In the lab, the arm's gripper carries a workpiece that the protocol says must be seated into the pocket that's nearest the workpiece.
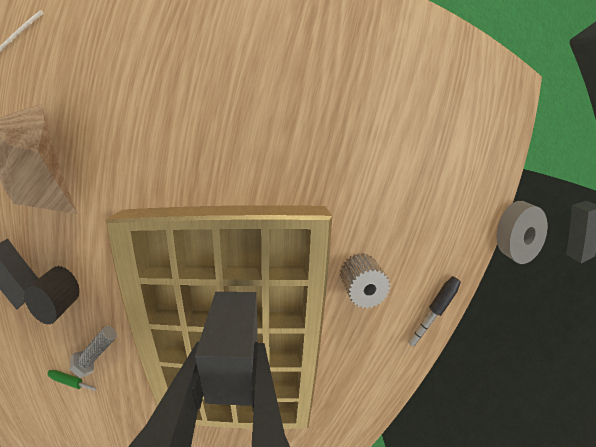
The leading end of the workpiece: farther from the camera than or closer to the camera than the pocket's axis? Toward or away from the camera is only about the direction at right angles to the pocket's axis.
closer

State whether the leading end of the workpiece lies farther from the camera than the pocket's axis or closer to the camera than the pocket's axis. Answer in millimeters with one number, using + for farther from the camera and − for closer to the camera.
-4.4

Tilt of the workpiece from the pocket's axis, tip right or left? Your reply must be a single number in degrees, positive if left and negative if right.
0

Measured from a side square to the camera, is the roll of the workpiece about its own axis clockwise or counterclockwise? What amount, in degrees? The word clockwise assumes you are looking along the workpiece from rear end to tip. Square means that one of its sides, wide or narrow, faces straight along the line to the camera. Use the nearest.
11 deg counterclockwise
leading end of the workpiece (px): [237, 314]
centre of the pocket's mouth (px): [243, 308]
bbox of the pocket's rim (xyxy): [223, 285, 262, 328]
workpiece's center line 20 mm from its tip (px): [232, 340]
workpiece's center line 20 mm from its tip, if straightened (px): [232, 340]
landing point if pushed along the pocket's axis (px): [240, 300]
